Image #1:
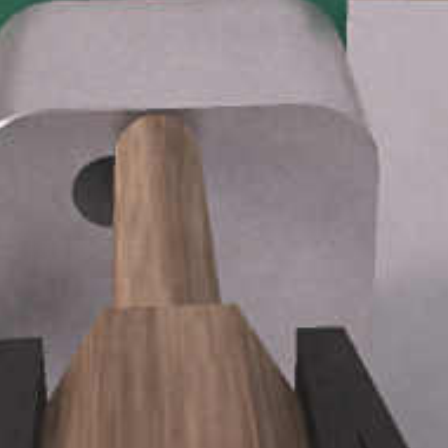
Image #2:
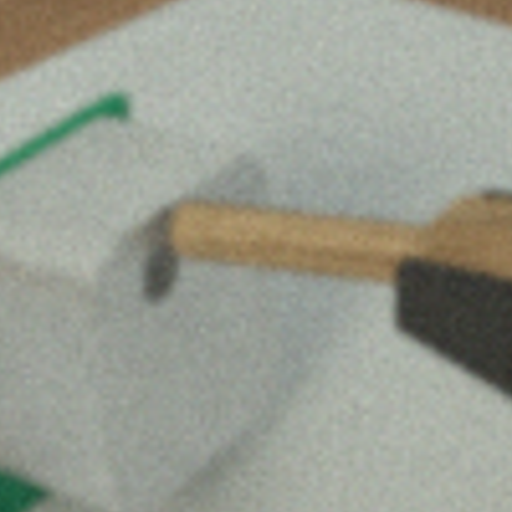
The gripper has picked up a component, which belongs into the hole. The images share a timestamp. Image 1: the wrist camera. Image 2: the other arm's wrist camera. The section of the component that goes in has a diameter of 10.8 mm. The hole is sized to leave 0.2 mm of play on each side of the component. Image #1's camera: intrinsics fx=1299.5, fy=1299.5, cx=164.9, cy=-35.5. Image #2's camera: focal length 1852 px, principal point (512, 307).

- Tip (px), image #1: (157, 155)
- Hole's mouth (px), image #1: (114, 192)
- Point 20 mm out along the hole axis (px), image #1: (113, 288)
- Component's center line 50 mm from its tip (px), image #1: (170, 375)
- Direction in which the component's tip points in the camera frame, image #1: [-0.03, -0.25, 0.97]
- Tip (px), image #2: (189, 229)
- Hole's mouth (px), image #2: (161, 274)
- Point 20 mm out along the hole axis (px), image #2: (254, 302)
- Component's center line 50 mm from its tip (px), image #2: (428, 257)
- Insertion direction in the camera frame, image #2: [-0.89, -0.25, 0.39]
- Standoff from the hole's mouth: 3 mm
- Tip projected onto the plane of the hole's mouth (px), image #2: (177, 225)
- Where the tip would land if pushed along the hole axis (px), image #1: (157, 143)

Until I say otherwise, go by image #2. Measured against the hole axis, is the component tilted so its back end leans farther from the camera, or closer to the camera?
Closer

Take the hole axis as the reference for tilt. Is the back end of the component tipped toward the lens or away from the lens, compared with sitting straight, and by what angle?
Toward the lens, 5°

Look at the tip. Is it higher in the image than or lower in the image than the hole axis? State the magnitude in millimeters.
Higher, 9 mm

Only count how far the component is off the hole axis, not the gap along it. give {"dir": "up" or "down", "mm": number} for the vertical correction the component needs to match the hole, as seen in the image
{"dir": "down", "mm": 9}

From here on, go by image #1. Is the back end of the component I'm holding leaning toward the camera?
Yes.

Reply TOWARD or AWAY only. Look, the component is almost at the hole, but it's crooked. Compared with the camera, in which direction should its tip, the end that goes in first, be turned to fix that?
TOWARD
